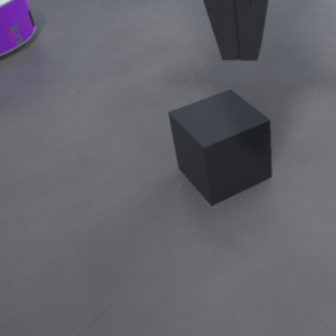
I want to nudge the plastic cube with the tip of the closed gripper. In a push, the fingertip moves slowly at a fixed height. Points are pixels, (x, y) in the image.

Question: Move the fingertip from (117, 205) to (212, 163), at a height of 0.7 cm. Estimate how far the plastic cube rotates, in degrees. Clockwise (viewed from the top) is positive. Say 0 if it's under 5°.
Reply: 0
